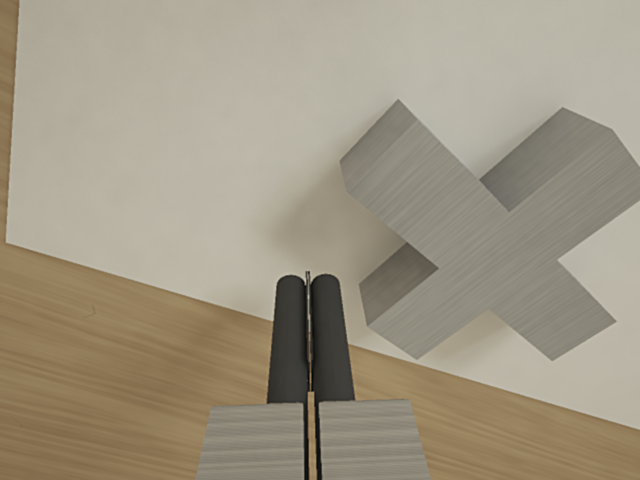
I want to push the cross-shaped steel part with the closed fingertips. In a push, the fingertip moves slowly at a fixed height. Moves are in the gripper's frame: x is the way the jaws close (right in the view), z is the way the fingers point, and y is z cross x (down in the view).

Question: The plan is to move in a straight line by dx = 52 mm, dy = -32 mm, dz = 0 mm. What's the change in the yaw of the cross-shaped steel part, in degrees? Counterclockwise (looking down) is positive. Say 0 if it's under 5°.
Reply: -31
